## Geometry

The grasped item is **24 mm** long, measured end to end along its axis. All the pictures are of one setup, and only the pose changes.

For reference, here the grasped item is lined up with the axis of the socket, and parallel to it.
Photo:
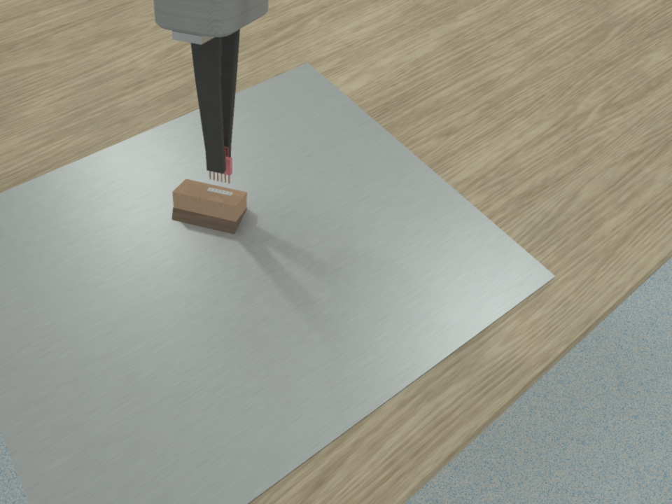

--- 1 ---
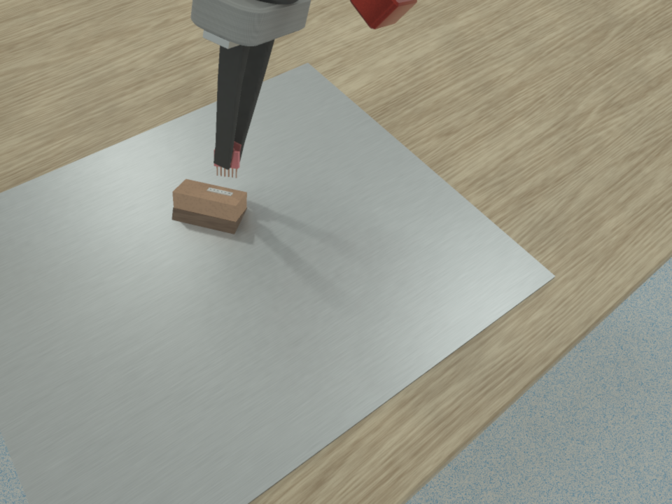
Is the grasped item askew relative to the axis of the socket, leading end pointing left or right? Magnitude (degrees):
1° left
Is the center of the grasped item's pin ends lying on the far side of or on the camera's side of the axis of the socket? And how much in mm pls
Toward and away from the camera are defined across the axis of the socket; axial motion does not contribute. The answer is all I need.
13 mm to the far side
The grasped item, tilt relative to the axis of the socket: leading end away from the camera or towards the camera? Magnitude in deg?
11° towards
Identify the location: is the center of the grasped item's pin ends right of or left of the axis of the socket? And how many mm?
6 mm right
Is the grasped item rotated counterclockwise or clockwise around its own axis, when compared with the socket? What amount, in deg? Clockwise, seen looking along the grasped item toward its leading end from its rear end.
6° counterclockwise

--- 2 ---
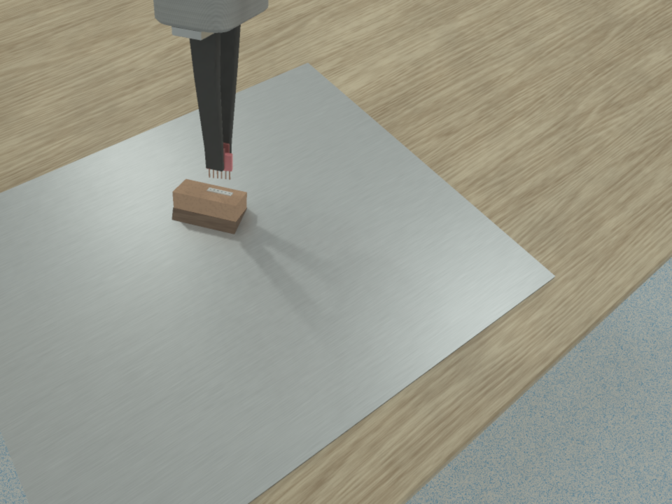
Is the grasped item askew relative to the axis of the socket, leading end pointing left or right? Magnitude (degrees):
0°
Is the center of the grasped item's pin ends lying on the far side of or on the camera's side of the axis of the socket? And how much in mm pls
0 mm
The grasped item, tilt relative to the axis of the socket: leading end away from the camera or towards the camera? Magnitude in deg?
0°
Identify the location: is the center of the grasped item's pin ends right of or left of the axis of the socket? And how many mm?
0 mm
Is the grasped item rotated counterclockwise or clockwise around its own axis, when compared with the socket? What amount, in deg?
13° counterclockwise

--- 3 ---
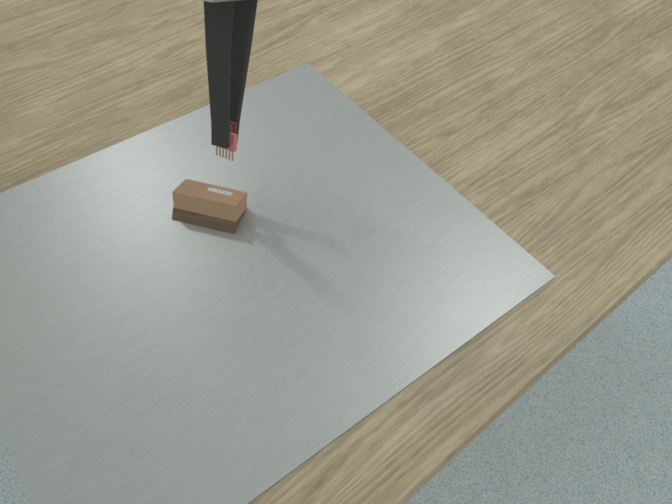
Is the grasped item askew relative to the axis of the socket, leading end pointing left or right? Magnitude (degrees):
3° left
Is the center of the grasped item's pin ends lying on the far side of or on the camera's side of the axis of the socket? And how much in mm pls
11 mm to the far side
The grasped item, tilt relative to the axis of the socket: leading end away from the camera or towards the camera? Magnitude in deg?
6° towards
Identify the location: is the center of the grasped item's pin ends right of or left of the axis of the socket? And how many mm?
4 mm right
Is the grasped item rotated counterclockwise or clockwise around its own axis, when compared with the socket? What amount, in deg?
17° clockwise

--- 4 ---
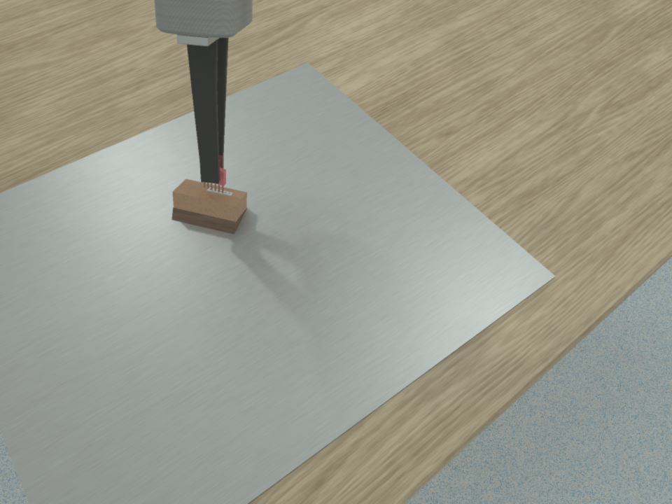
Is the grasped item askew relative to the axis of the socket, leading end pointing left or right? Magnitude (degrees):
0°
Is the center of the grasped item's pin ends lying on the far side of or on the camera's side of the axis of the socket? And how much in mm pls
3 mm to the camera's side
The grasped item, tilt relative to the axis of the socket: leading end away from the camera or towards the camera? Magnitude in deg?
7° away
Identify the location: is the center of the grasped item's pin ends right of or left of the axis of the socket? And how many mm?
5 mm left
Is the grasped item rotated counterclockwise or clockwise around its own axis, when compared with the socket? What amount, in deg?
4° clockwise

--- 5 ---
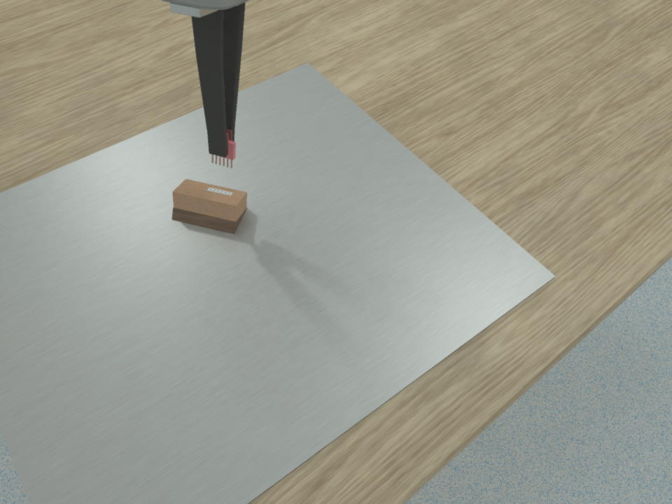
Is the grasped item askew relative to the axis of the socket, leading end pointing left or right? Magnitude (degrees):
2° left
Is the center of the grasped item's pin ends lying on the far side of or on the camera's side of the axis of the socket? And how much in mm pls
6 mm to the camera's side
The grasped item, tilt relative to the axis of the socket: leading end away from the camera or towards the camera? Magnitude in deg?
1° away
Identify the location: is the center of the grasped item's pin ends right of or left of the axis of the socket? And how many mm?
2 mm right
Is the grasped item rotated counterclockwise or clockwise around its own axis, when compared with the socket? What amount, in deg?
3° clockwise

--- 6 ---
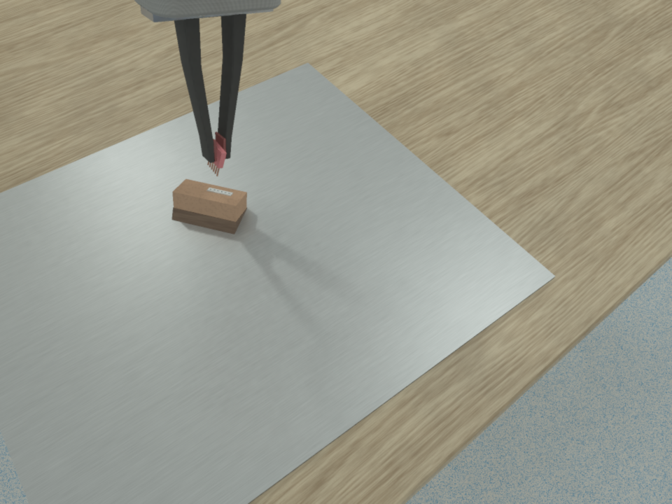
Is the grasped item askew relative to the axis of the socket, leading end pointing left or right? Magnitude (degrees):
13° left
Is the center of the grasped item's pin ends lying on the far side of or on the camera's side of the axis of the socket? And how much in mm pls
1 mm to the camera's side
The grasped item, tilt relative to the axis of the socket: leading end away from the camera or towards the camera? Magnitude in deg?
2° away
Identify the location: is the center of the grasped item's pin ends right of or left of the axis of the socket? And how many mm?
6 mm left
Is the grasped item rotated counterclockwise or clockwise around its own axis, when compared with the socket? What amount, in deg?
40° clockwise

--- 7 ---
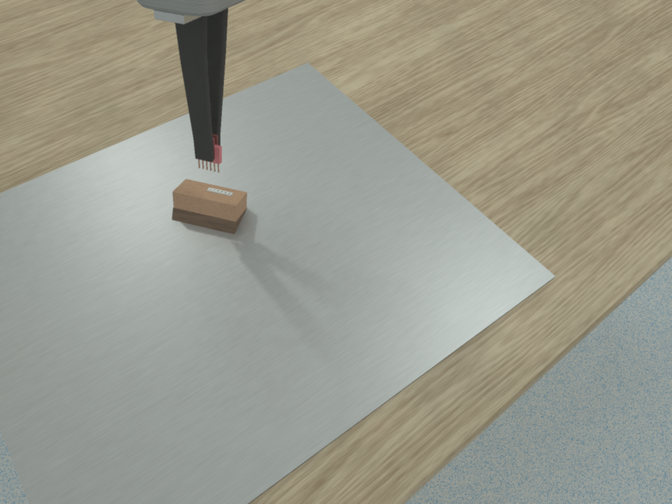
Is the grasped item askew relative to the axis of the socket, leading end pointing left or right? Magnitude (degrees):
0°
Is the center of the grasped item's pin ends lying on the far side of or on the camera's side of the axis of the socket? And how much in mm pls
5 mm to the camera's side
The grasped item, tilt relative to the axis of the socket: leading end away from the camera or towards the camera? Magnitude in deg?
0°
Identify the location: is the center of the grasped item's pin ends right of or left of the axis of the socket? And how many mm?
9 mm left
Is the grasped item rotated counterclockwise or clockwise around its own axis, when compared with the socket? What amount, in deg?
1° clockwise
